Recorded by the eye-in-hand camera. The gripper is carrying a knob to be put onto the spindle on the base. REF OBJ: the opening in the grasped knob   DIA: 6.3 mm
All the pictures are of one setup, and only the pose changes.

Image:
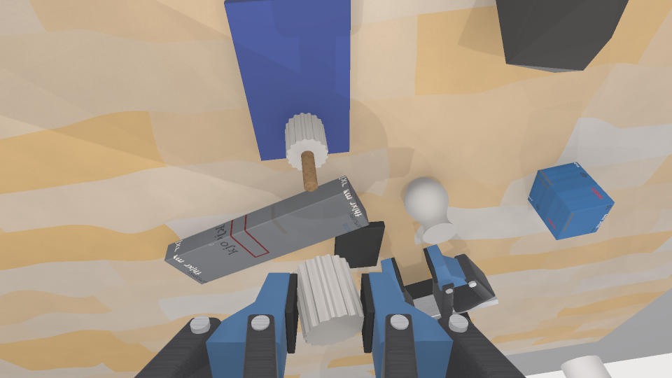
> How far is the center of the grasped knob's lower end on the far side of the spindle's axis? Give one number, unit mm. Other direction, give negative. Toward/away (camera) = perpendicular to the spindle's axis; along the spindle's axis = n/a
-0.1
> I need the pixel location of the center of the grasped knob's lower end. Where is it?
(320, 271)
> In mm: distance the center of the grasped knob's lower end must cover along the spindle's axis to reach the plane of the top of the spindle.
39.7 mm

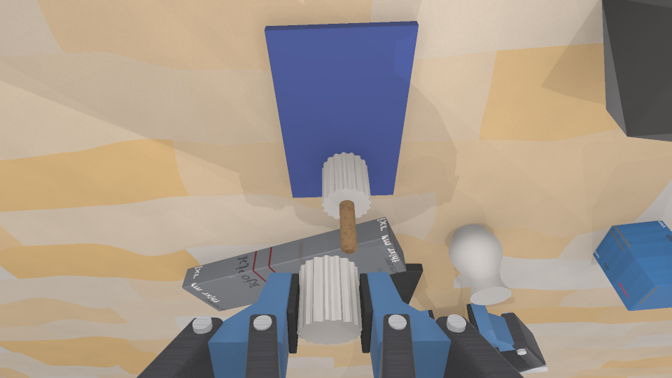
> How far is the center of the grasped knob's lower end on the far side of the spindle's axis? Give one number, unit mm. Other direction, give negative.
0.1
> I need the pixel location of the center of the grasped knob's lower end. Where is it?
(328, 270)
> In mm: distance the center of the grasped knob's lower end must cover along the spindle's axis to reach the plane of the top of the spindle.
7.4 mm

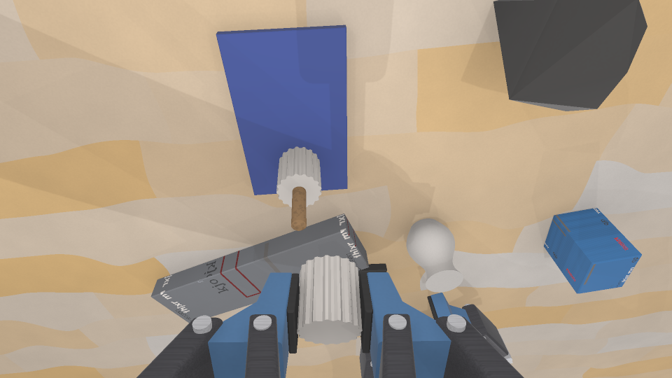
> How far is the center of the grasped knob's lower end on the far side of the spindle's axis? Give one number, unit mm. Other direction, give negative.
-0.9
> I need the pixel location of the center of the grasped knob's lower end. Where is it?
(329, 270)
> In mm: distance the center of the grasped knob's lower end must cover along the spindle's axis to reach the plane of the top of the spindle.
21.5 mm

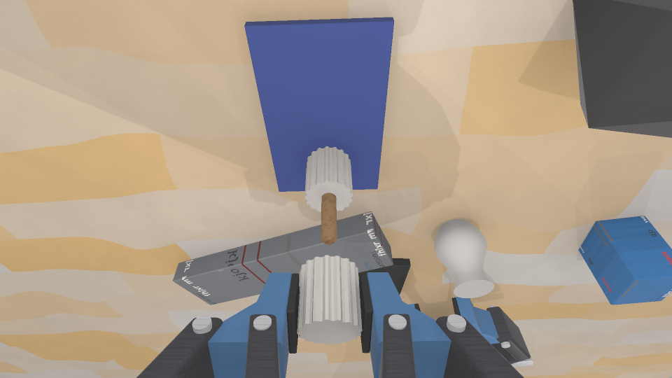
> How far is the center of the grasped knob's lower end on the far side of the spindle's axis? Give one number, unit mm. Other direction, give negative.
0.0
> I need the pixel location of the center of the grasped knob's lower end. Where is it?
(329, 270)
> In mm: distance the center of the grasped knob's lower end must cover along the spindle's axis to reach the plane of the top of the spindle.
11.7 mm

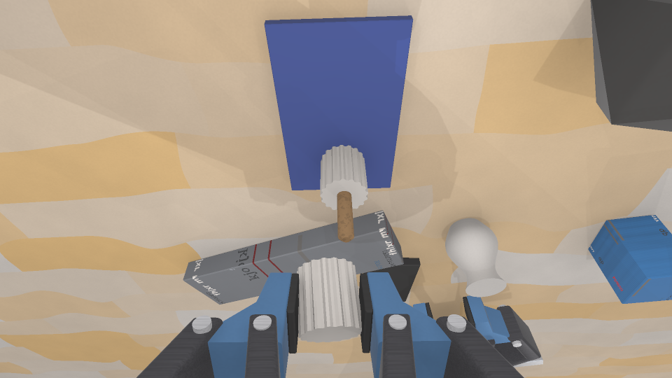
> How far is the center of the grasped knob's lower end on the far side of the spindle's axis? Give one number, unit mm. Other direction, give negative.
-0.8
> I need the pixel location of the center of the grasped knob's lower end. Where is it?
(326, 269)
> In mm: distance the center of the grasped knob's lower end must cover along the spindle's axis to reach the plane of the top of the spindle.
12.6 mm

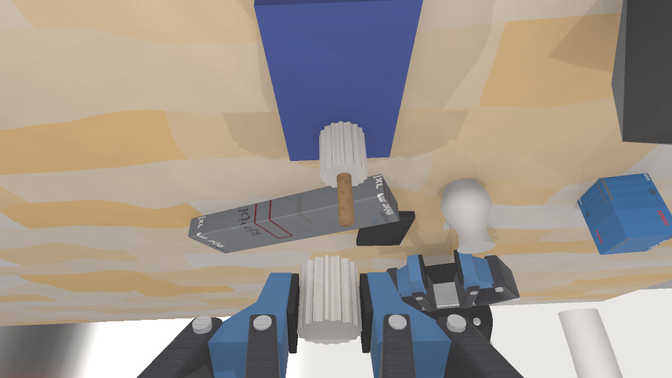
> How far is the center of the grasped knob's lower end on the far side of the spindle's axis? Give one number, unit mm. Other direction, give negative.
-4.0
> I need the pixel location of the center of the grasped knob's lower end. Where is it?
(329, 270)
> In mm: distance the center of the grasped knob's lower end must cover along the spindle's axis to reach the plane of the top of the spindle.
18.1 mm

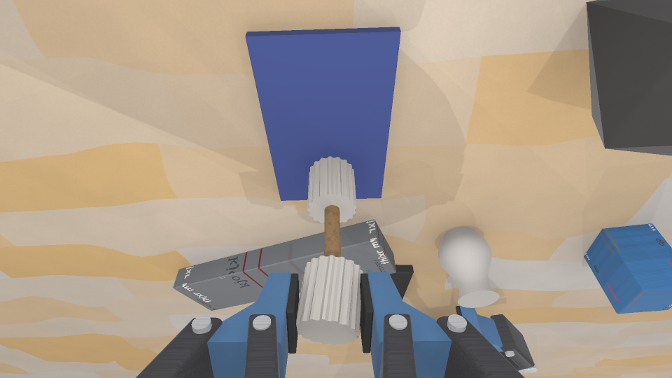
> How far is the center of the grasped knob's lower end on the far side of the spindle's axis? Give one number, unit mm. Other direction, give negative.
-1.3
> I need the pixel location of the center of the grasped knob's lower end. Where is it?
(334, 270)
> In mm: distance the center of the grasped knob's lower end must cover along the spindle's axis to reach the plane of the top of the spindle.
6.0 mm

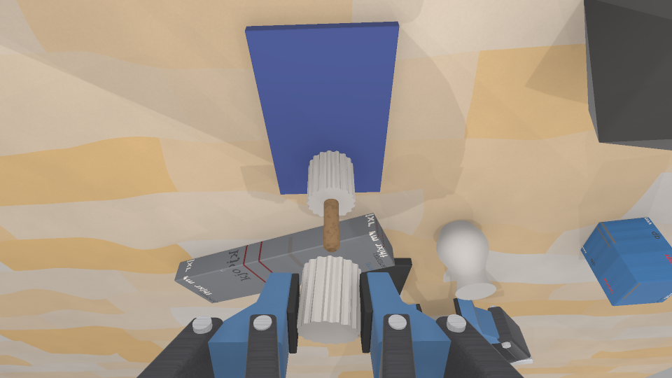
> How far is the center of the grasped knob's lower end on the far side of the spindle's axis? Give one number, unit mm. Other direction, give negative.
-1.6
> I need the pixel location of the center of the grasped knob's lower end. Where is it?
(332, 270)
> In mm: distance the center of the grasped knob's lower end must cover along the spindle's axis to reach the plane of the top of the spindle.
9.0 mm
